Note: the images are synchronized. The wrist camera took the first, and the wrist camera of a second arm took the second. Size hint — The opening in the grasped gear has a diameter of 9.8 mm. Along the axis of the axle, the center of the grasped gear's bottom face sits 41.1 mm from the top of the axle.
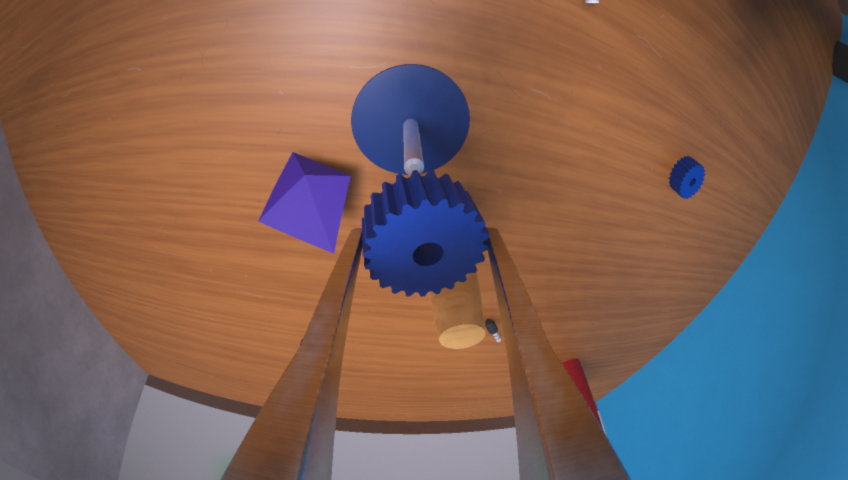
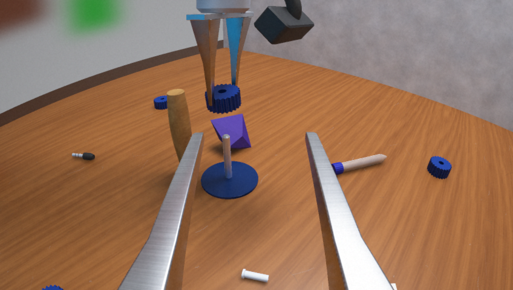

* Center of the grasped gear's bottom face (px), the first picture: (418,220)
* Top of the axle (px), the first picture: (414,169)
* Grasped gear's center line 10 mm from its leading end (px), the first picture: (423,238)
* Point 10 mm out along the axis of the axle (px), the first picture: (415,179)
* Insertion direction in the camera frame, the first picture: [-0.06, -0.64, 0.77]
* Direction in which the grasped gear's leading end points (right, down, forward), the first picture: [-0.17, -0.63, 0.76]
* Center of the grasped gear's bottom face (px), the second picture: (224,104)
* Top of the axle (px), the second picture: (225,135)
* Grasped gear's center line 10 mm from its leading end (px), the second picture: (223,97)
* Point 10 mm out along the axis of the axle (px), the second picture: (225,128)
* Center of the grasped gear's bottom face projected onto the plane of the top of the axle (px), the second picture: (225,135)
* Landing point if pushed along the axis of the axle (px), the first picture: (414,169)
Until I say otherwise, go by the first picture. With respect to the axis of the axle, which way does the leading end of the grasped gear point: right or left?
Left
